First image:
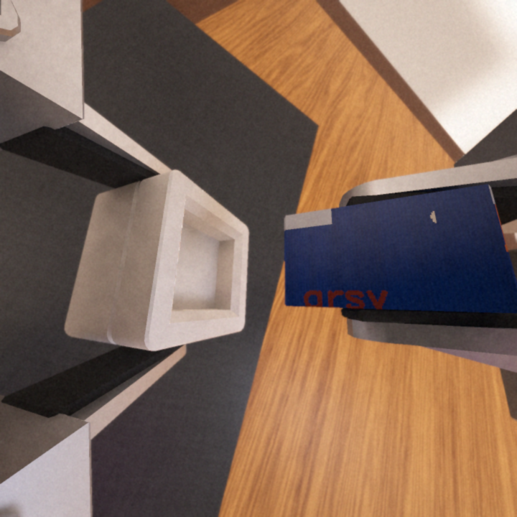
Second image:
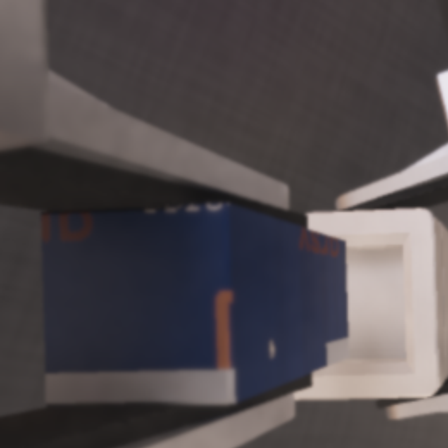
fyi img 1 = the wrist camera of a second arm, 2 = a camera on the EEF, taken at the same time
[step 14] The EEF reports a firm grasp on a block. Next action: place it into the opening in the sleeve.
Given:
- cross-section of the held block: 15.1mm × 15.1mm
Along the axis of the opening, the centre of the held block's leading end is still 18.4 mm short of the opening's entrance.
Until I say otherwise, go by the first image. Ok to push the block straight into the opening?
Yes. It's lined up and straight, so push it straight in.

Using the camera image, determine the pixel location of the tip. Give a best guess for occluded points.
[294, 266]

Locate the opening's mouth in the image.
[217, 266]

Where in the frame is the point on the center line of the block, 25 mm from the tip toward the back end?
[461, 258]

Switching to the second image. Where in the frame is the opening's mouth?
[343, 305]

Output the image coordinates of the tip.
[292, 300]

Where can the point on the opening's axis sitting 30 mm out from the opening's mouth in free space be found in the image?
[242, 311]

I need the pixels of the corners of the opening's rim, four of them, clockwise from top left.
[283, 247], [400, 243], [404, 363], [286, 366]

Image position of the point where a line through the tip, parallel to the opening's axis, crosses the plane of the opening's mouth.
[342, 299]

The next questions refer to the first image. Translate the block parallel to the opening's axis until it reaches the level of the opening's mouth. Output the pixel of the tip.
[217, 270]
